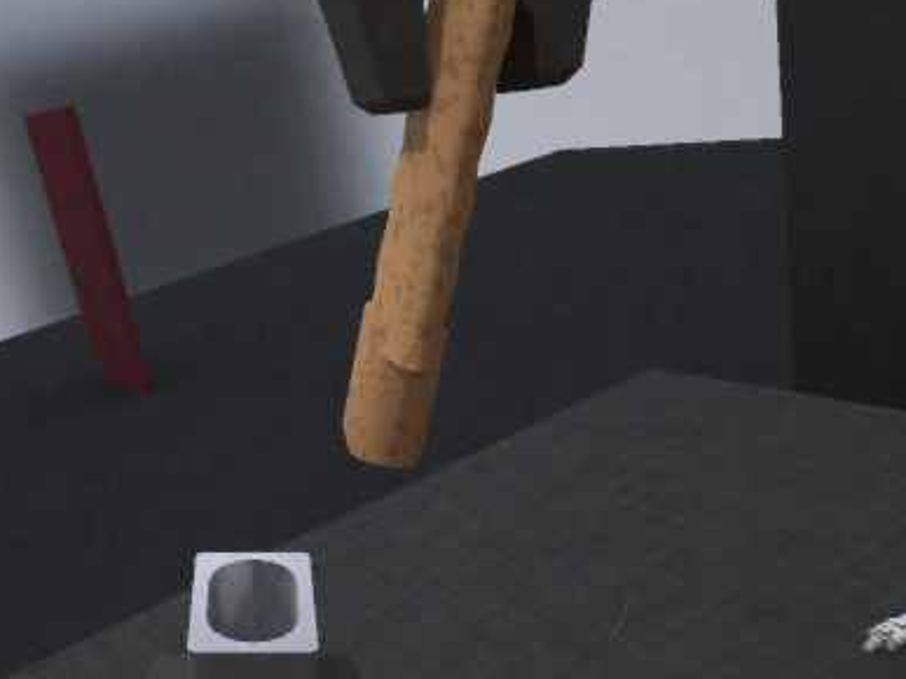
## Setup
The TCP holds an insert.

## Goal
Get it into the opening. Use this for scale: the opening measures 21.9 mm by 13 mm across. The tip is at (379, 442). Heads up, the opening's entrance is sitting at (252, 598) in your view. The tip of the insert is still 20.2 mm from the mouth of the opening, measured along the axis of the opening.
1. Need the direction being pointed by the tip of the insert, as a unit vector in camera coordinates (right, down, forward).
[-0.14, 0.92, 0.37]
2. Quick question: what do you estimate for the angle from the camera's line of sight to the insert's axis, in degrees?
70
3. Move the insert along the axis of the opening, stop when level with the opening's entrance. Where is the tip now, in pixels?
(373, 564)
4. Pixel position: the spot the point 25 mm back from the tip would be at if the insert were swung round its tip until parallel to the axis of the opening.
(389, 271)
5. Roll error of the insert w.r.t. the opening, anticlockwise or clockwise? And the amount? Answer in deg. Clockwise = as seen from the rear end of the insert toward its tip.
0 deg
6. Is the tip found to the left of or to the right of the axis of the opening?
right
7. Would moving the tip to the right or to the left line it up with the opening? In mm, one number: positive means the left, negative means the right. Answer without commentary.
+17.5
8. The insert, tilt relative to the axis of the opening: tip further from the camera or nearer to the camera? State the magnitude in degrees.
3 deg nearer
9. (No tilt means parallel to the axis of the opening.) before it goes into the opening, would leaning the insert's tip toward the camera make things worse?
yes
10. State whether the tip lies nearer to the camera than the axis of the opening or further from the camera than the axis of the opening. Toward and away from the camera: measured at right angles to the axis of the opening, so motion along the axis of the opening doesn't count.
further
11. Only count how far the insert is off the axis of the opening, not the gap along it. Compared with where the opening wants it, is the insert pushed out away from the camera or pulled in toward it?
Pushed out
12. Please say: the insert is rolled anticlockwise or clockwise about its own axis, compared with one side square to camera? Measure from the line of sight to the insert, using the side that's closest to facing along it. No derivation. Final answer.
anticlockwise
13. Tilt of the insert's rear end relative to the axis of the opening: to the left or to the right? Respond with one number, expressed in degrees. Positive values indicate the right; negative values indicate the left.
+8
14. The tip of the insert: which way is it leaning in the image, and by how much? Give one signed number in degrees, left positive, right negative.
8°
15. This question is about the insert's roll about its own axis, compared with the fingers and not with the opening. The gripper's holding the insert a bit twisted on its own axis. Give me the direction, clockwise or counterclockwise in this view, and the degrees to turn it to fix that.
Counterclockwise, 11°
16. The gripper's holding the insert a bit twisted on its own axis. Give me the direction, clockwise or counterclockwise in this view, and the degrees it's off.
Clockwise, 11°
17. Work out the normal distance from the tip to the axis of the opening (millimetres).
20.5
